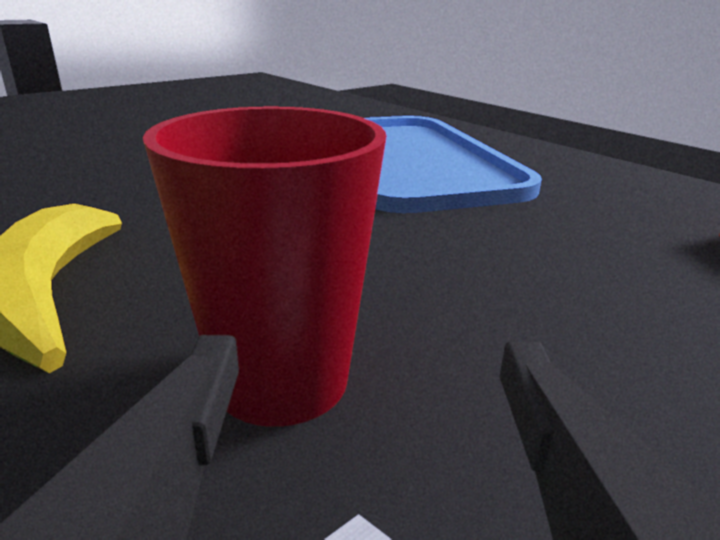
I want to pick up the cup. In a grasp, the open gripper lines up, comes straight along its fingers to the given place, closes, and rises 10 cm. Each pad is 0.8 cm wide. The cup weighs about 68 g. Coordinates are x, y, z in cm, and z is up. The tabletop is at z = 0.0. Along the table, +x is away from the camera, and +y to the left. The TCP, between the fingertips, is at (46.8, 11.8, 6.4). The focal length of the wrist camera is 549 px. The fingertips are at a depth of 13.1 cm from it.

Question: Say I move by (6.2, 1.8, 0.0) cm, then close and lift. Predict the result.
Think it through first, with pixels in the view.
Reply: Open fingertips: (220, 242) and (406, 247)
Their height above the table: 6.4 cm
Way in: a finger hits the cup at (200, 259).
Answer: A finger hits the cup on the way in.

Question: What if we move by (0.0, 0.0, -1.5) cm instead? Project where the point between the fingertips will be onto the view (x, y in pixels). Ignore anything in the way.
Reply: (368, 404)

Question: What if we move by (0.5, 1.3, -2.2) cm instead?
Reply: (318, 411)
